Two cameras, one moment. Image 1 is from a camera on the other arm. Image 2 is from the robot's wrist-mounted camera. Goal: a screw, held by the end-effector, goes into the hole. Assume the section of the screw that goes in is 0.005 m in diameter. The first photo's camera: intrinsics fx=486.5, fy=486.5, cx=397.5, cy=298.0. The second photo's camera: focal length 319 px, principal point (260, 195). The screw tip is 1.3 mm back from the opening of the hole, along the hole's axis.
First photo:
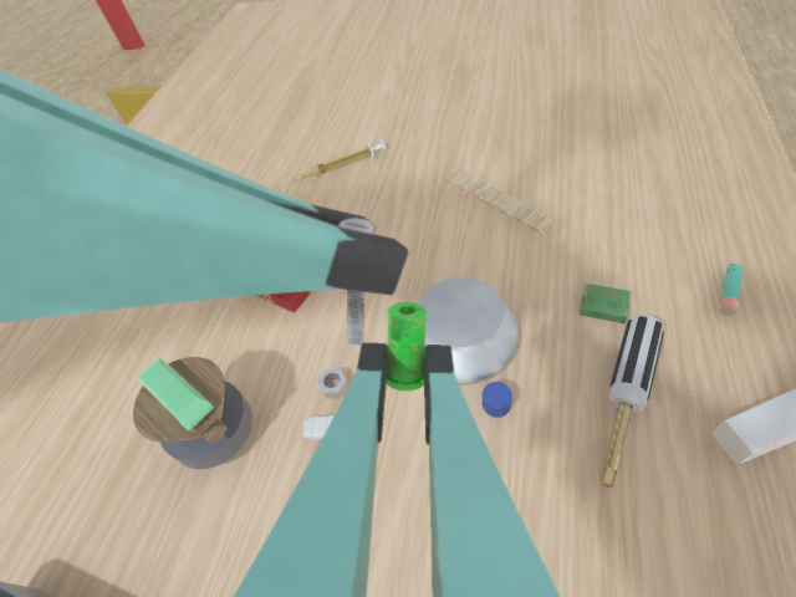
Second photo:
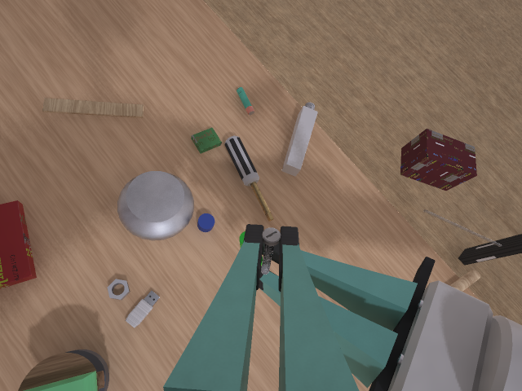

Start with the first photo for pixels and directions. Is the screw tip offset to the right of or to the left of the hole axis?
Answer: left
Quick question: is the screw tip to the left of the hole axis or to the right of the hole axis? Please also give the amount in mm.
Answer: 16.4 mm left
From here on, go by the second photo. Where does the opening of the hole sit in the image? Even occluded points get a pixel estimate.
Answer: (249, 237)
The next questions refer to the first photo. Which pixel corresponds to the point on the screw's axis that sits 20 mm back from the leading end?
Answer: (355, 284)
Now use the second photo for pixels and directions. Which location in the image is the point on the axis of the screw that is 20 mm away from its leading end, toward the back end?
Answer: (268, 253)
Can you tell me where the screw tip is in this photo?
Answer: (265, 271)
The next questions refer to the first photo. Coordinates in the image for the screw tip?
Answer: (355, 341)
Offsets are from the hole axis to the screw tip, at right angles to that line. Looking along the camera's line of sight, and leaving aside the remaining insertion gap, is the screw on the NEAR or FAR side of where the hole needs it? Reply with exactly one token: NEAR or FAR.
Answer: NEAR
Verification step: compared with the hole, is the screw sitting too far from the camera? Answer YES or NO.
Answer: NO
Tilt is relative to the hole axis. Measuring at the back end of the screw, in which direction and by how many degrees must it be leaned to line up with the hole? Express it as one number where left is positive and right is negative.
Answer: +2°
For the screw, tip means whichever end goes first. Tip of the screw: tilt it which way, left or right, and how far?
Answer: 2° to the right
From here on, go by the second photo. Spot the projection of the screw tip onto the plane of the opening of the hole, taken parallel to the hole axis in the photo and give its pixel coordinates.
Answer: (265, 272)
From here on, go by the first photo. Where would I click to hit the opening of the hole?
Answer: (407, 310)
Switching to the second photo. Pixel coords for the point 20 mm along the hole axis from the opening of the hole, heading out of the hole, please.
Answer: (247, 218)
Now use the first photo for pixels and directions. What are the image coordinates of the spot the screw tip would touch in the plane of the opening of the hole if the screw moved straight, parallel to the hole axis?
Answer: (355, 345)
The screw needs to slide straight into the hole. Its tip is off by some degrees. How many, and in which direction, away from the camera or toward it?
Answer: 6 degrees, away from the camera.
